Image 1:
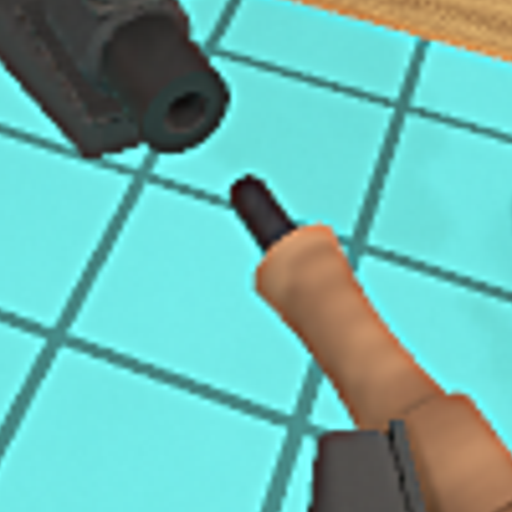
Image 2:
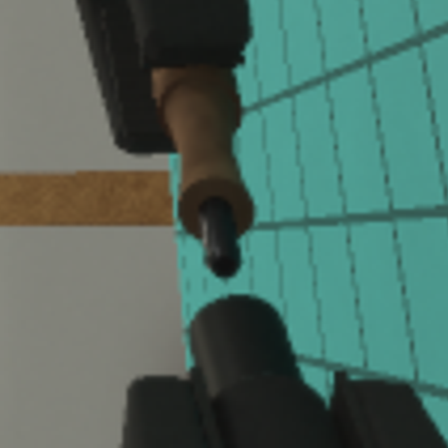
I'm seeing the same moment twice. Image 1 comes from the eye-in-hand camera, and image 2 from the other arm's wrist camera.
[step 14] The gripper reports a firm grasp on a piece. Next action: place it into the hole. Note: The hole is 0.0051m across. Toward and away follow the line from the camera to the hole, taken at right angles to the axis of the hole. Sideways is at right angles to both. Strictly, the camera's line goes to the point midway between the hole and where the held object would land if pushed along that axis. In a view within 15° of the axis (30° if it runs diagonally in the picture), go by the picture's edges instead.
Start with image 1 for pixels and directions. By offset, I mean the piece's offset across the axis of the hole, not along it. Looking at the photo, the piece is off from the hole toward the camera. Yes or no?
No
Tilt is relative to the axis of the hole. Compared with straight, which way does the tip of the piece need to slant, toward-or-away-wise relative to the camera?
Away from the camera
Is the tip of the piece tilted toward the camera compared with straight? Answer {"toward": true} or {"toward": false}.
{"toward": true}
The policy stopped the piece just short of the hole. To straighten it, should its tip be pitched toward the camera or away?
Its tip should be pitched away from the camera.
